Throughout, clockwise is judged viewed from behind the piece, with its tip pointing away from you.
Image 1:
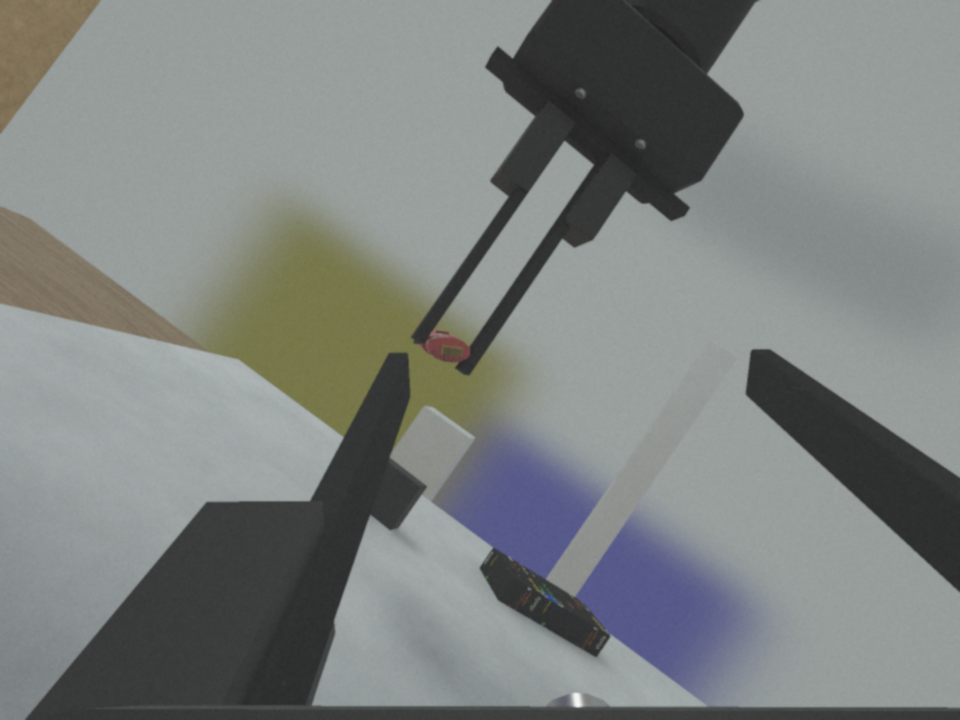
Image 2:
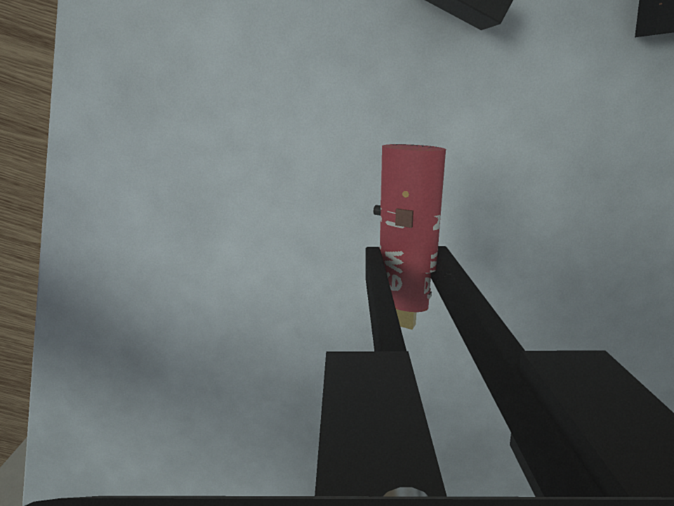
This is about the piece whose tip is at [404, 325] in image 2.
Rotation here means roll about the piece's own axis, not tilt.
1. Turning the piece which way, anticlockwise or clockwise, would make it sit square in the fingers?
Anticlockwise
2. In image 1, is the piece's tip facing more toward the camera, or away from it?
Toward
